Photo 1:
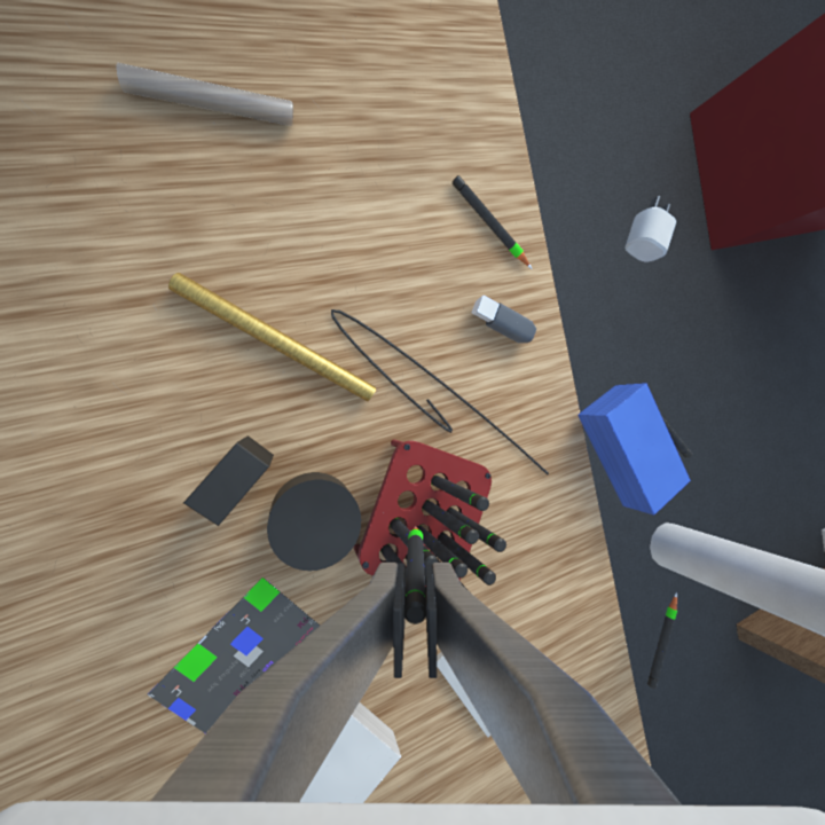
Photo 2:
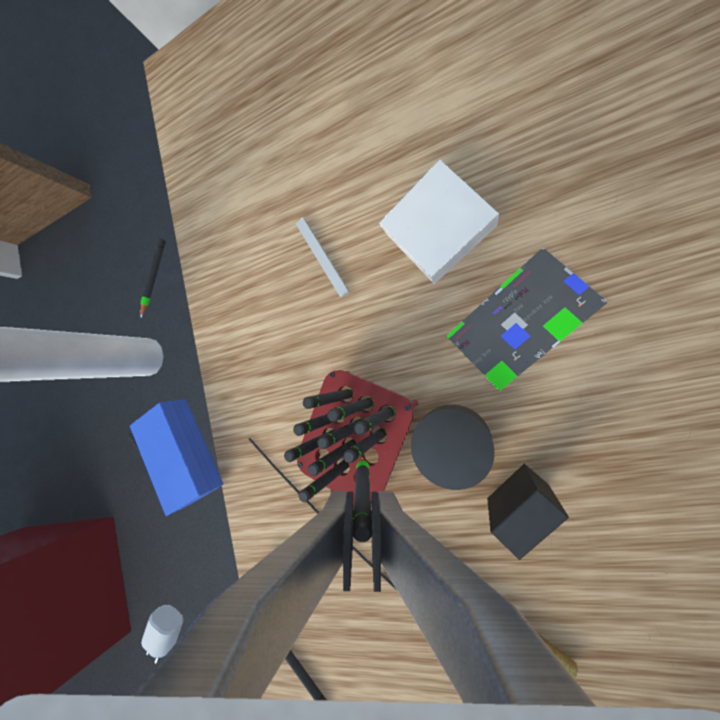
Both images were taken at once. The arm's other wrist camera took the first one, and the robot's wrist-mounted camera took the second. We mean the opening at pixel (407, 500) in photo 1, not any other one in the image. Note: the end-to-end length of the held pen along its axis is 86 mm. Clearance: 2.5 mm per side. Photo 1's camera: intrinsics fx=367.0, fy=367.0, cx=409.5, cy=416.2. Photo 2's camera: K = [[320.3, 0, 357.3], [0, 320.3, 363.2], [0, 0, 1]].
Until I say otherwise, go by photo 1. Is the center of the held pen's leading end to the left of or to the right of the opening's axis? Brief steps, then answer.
Leading end at [415, 527], opening at [407, 500]
Gap along the axis ≈ 29.0 mm
Pushed straight in, it lands at [400, 512]
Its miss has a component of 6.9 px to the left
Scale that way ≈ 1.55 px/mm
Offset = 6.9 / 1.55 = 4.5 mm
=> Left

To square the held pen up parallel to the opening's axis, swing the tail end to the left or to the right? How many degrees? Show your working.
Leading end at [415, 527]
50 mm back along its center line: [415, 565]
If it were straight, that would be at [455, 564]
The difference has a component of 37.4 px to the left
At about 2.3 px/mm, that's 37.4 / 2.3 = 16.3 mm
Its tail end leans asin(16.3 / 50) = 19° that way, so its leading end points to the right
=> Right, 19°

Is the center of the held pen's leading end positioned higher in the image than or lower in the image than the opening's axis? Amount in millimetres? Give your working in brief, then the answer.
Leading end at [415, 527], opening at [407, 500]
Gap along the axis ≈ 29.0 mm
Pushed straight in, it lands at [400, 512]
Its miss has a component of 11.5 px toward the bottom of the picture
Scale that way ≈ 1.61 px/mm
Offset = 11.5 / 1.61 = 7.1 mm
=> Lower, 7.1 mm

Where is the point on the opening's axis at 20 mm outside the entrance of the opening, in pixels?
[417, 509]

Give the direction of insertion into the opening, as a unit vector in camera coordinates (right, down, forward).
[-0.31, -0.02, 0.95]

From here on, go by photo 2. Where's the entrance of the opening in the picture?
[370, 456]

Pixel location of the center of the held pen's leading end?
[362, 458]

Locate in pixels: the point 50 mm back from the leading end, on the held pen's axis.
[362, 492]

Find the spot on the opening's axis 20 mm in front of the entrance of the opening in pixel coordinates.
[360, 465]

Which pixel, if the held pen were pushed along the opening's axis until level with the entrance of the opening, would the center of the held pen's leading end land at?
[376, 447]
